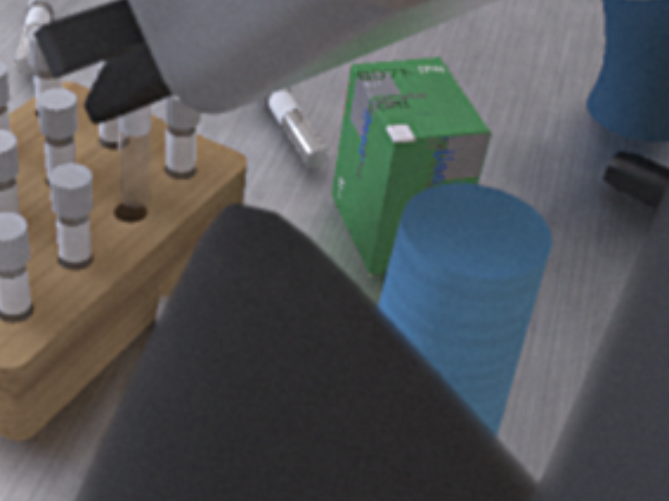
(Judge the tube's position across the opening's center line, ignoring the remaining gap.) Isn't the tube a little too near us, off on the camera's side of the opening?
No
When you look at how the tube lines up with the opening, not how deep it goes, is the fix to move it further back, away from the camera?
No
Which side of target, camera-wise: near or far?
Far.
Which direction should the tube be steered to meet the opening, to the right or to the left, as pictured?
It should be steered to the left.
